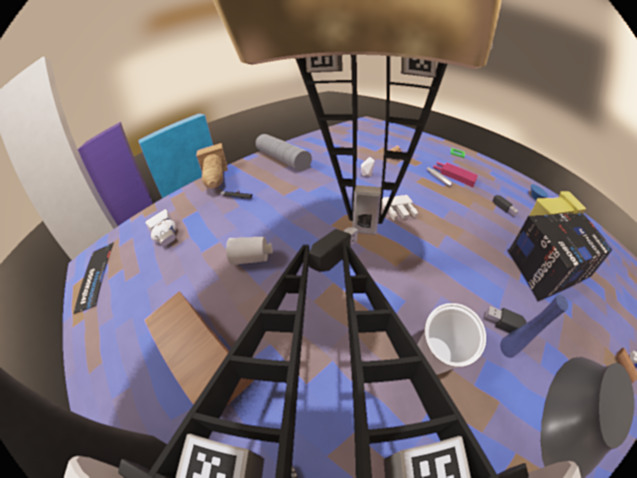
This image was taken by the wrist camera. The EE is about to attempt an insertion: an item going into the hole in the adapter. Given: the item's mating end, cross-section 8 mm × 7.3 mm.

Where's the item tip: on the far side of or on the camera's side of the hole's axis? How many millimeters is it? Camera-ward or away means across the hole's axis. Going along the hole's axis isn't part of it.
4 mm to the far side
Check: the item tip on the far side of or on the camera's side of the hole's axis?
far side
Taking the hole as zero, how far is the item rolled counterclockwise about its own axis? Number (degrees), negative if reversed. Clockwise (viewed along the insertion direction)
0.0
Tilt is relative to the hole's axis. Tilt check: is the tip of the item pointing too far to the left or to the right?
right
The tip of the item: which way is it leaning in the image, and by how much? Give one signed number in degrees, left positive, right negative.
-22.9°
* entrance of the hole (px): (364, 220)
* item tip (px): (352, 233)
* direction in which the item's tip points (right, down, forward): [0.60, -0.41, 0.69]
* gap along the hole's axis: 13 mm
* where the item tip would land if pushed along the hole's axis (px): (354, 223)
